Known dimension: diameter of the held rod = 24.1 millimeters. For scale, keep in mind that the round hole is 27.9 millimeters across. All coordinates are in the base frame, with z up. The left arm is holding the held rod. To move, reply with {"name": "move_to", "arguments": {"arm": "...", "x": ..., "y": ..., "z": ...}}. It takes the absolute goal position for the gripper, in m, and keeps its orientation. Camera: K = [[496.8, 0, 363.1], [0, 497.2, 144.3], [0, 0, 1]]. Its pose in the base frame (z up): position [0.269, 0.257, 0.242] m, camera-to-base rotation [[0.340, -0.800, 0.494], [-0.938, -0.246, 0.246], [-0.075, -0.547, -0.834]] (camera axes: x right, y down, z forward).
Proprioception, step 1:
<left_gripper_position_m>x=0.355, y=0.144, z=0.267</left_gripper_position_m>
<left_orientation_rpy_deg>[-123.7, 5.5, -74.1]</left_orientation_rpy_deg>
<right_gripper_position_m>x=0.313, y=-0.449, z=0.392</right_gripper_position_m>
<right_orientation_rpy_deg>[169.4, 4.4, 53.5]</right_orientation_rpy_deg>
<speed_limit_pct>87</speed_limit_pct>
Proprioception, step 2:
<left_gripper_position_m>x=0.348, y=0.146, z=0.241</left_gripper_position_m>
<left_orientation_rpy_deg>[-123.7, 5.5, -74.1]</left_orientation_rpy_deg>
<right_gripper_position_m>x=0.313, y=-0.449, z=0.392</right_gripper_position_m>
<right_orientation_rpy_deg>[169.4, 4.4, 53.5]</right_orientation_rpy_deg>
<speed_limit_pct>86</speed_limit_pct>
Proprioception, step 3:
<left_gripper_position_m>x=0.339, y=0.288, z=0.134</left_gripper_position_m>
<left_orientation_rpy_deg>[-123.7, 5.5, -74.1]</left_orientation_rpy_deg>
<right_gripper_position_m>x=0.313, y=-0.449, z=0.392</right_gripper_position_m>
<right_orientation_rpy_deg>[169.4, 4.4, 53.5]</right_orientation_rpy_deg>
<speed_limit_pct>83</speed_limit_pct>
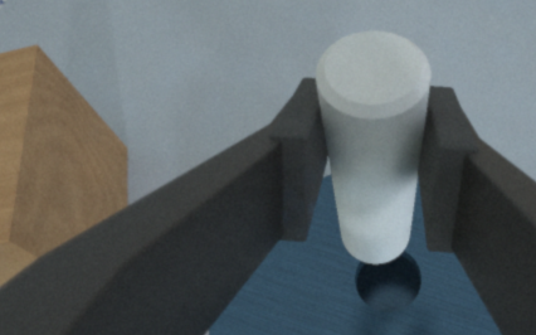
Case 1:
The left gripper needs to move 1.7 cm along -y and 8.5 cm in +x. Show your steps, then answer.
Now at x=0.339, y=0.288, z=0.134
Move by x=0.085, y=-0.017, z=0.000
x: 0.339 + 0.085 = 0.424
y: 0.288 - 0.017 = 0.271
z: 0.134 + 0.000 = 0.134
Final answer: {"name": "move_to", "arguments": {"arm": "left", "x": 0.424, "y": 0.271, "z": 0.134}}
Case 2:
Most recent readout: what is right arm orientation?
[169.4, 4.4, 53.5]
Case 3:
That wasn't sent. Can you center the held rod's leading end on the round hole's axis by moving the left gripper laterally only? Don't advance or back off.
{"name": "move_to", "arguments": {"arm": "left", "x": 0.337, "y": 0.284, "z": 0.134}}
